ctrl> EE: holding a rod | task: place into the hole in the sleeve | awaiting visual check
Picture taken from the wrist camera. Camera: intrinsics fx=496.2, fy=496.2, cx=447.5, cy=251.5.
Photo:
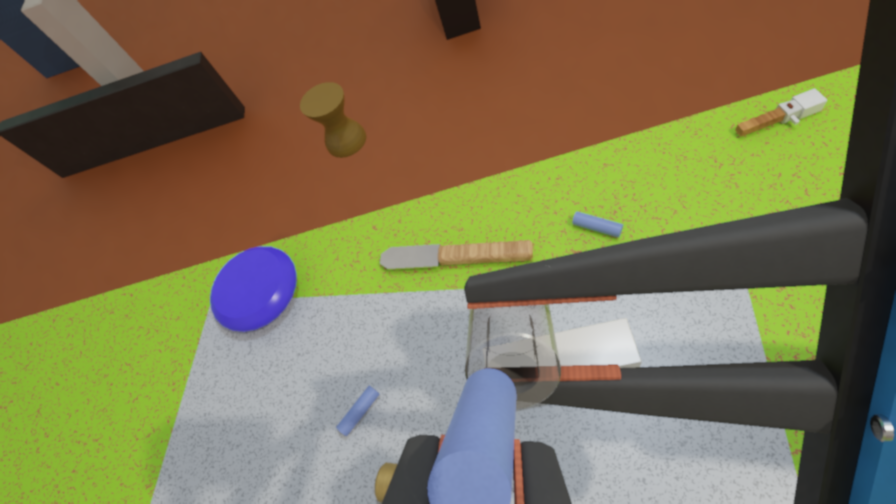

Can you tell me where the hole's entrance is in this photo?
(512, 373)
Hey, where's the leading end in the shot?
(489, 394)
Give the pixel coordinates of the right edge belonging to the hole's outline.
(539, 373)
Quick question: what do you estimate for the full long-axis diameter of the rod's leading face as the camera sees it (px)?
54
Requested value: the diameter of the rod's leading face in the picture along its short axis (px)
51
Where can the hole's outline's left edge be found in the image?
(485, 373)
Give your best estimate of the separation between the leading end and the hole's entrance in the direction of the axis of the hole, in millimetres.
3.6
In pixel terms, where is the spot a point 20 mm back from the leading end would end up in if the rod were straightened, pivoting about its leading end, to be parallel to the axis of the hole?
(488, 476)
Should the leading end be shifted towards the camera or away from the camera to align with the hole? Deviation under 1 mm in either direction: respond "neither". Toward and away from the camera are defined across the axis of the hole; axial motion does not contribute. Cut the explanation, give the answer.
towards
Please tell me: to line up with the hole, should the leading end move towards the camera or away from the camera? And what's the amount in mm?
2.6 mm towards
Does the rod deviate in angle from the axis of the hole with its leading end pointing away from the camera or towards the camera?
away
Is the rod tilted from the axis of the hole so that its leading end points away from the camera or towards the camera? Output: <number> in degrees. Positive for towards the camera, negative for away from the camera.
-23
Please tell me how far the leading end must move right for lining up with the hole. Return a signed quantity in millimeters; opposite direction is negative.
4.8
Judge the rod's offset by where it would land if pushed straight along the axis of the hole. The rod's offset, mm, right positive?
-4.8 mm
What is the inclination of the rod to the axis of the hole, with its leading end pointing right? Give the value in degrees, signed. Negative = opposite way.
3
